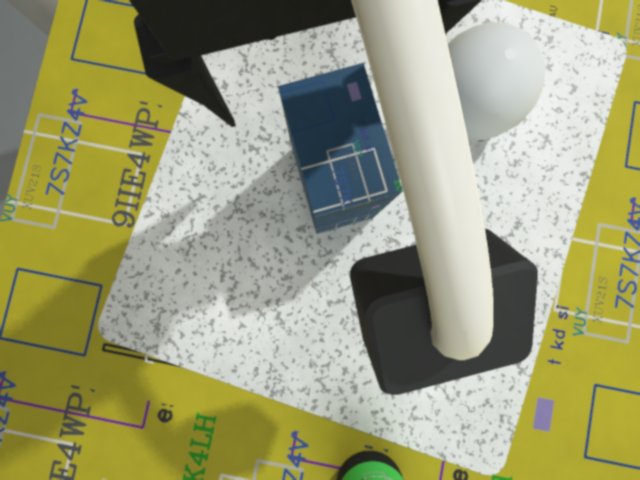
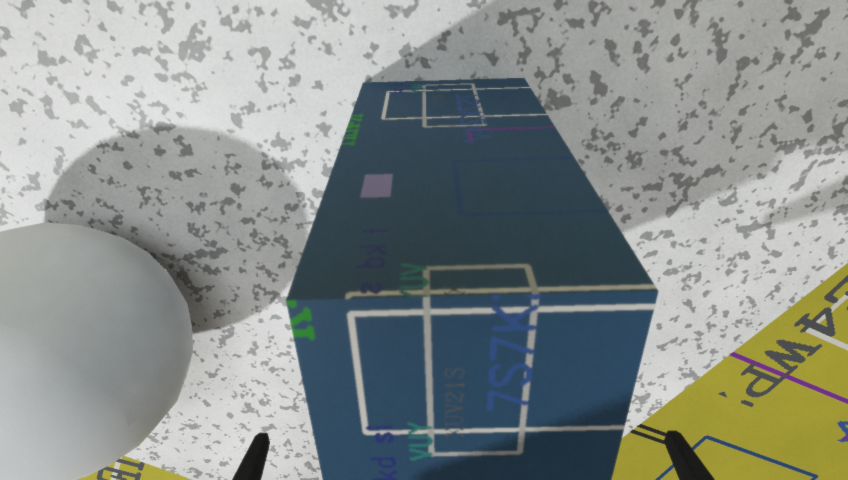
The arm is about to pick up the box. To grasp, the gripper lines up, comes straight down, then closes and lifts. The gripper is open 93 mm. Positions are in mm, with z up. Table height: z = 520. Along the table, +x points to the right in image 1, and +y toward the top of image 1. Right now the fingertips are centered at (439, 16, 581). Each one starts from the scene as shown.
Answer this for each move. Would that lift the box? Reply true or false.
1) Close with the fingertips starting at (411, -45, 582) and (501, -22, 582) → true
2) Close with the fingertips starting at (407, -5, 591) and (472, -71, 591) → false
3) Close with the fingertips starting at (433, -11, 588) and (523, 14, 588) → false
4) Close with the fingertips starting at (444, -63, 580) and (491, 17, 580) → false
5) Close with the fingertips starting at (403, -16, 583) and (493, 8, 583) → true
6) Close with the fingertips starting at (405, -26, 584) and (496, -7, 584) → true
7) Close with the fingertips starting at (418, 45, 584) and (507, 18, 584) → false
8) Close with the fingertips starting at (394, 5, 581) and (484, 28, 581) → true
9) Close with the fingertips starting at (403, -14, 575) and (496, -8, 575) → true
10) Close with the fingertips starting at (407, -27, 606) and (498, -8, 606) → true
